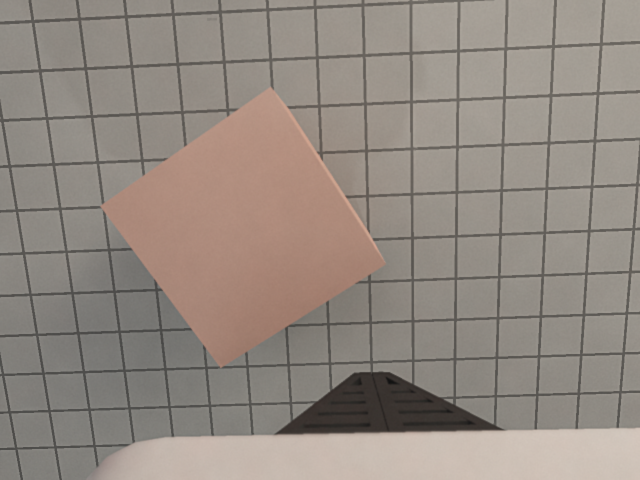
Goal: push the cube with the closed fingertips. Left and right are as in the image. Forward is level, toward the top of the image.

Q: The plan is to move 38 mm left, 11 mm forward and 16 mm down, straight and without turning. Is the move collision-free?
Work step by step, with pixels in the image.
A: Path of the gripper's tip: (371, 400) to (231, 333)
Height above the table: 35 mm to 18 mm
After 22 mm, a finger hits the cube at (230, 359).
Answer: No
